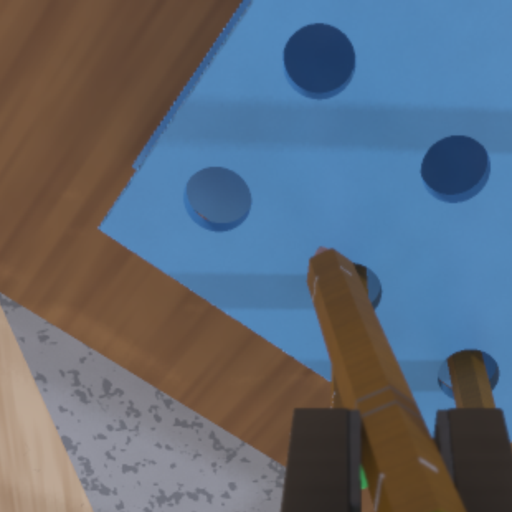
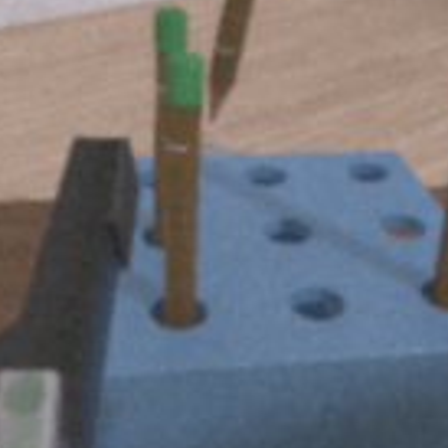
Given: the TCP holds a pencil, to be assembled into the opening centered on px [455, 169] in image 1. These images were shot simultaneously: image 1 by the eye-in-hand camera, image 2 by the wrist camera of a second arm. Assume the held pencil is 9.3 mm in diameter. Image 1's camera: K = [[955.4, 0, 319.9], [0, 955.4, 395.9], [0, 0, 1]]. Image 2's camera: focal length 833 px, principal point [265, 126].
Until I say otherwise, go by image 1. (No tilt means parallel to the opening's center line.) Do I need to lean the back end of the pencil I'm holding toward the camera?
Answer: No.

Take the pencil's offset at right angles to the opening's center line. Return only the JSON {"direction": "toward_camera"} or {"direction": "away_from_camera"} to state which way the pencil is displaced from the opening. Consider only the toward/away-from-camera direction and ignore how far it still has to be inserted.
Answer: {"direction": "away_from_camera"}

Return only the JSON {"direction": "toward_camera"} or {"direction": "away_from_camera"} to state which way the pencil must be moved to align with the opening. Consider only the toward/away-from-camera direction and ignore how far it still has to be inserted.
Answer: {"direction": "toward_camera"}

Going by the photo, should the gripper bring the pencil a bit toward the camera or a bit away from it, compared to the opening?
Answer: A bit toward the camera, 1.5 mm.

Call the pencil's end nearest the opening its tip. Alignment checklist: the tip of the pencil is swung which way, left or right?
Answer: left

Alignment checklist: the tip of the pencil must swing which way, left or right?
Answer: right

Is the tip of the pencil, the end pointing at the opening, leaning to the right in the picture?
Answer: No

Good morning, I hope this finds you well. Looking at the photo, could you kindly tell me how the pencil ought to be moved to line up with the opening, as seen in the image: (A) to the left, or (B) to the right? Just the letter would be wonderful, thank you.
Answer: B

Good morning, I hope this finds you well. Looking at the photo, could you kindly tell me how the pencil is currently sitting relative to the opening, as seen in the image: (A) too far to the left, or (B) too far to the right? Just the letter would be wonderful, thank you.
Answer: A
